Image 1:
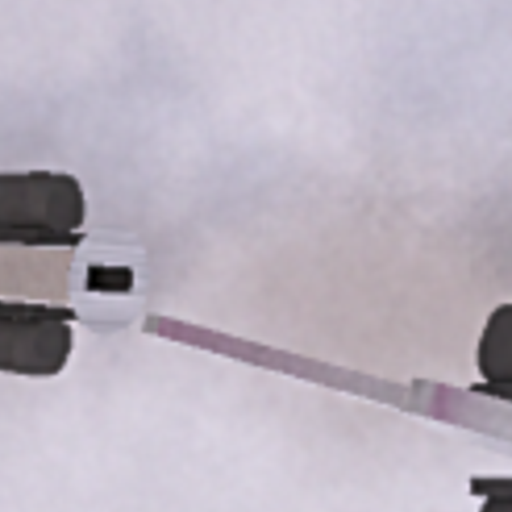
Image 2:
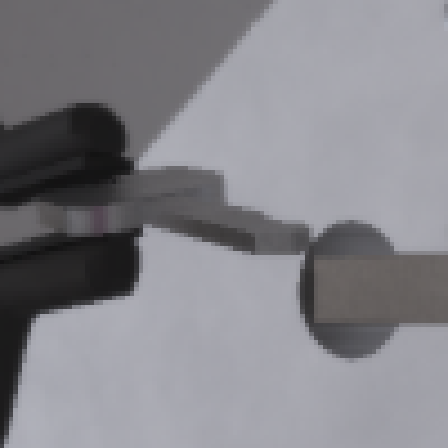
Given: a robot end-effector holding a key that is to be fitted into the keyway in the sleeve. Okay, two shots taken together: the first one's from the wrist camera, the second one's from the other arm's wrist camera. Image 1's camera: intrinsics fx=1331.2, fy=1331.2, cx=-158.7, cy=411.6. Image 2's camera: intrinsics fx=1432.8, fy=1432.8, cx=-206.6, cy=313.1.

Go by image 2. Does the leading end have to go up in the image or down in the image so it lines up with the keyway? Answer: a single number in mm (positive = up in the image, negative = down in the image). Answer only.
-4.5

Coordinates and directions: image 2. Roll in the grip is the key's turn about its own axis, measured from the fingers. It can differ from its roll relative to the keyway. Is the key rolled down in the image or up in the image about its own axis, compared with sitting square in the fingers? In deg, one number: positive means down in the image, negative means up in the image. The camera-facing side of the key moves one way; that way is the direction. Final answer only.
9

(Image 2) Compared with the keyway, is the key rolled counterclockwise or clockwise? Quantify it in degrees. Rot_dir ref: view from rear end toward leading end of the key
13 degrees clockwise

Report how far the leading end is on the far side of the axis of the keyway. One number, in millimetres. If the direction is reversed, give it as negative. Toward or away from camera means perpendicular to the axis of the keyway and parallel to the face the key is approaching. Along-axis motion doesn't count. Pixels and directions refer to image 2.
0.3

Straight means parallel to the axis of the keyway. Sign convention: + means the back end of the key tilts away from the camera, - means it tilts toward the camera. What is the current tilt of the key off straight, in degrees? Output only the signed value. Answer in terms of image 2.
+13

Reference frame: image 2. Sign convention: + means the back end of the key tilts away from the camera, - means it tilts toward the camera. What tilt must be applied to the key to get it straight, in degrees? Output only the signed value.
-13
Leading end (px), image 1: (147, 324)
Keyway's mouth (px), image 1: (109, 279)
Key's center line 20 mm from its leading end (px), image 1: (322, 376)
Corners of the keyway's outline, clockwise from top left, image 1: (87, 263), (133, 267), (131, 294), (84, 291)
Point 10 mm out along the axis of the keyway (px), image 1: (178, 284)
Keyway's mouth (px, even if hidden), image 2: (352, 290)
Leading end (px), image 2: (302, 241)
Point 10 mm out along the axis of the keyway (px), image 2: (273, 291)
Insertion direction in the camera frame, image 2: [0.40, 0.00, -0.92]
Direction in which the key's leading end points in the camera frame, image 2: [0.18, 0.18, -0.97]
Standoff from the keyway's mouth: 6.2 mm
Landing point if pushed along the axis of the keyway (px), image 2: (353, 238)
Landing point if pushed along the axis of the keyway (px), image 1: (106, 320)

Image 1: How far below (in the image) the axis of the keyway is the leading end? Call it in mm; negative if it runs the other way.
4.5

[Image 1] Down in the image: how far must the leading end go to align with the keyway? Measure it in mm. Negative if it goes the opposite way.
-4.5
